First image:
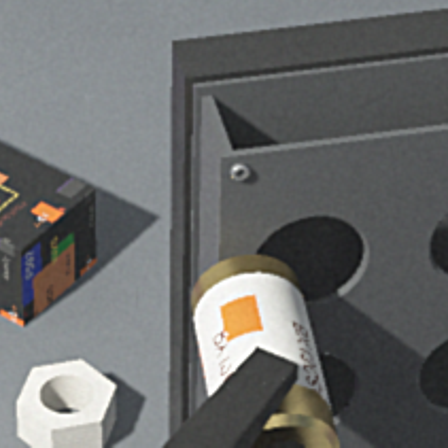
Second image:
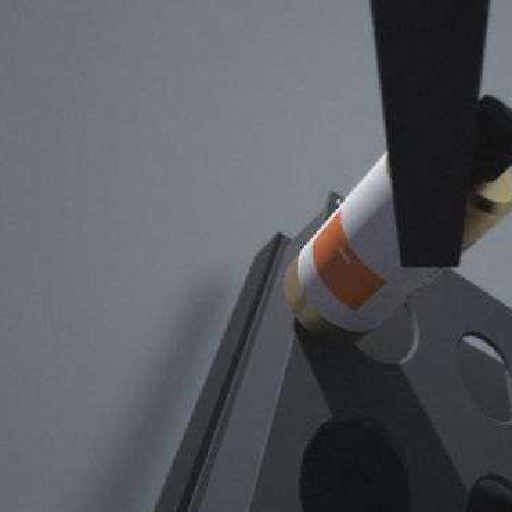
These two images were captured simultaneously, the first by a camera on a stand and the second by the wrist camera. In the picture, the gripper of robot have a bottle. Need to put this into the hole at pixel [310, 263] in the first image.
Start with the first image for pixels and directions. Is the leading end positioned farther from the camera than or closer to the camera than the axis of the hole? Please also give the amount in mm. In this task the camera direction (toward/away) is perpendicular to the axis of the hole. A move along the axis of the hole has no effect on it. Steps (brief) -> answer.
The first image: leading end at (244, 290), hole at (310, 263)
The second image: leading end at (329, 298), hole at (379, 313)
Let g be the gap along the axis, d the offset away from the first image's camera, and s the offset to the right in the first image
s ≈ -19.7 mm
In the first image it looks 0.6 mm out along the axis: 0.7 g + 0.72 d + 0.02 s = 0.6
In the second image it looks -8.9 mm out along the axis: 0.77 g - 0.39 d + 0.5 s = -8.9
Solving: g = 1.3 mm, d = 0.1 mm
Answer: 0.1 mm farther

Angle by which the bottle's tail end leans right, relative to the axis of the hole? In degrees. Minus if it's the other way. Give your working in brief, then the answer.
Leading end at (244, 290)
50 mm back along its center line: (274, 424)
If it were straight, that would be at (289, 419)
The difference has a component of 15.9 px left
At about 3.86 px/mm, that's 15.9 / 3.86 = 4.1 mm
Its tail end leans asin(4.1 / 50) = 5° that way, so its leading end points right
Answer: -5

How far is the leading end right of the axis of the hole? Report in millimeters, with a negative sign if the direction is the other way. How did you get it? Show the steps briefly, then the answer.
Leading end at (244, 290), hole at (310, 263)
Gap along the axis ≈ 1.2 mm
Pushed straight in, it lands at (243, 287)
Its miss has a component of 71.2 px left
Scale that way ≈ 3.61 px/mm
Offset = 71.2 / 3.61 = 19.7 mm
Answer: -19.7

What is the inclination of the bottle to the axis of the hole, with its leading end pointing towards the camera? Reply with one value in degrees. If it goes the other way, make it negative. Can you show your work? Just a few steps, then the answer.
If it were straight, the bottle would be seen about 44° from end-on
It's seen about 44° from end-on
Its tail end leans 44 - 44 = 0°
Answer: 0

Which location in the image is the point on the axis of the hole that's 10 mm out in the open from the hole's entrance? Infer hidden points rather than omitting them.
(319, 287)

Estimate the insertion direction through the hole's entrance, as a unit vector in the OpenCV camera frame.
[-0.17, -0.54, 0.82]

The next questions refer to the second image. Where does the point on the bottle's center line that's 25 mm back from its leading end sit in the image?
(378, 250)

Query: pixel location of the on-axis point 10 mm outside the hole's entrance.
(399, 297)

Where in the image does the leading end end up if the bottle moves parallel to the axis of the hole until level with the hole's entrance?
(327, 300)

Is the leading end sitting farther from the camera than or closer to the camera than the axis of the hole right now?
closer

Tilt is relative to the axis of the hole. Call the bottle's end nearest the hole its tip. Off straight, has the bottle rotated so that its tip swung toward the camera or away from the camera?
Away from the camera

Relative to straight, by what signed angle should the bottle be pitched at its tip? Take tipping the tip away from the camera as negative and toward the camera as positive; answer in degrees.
+4°
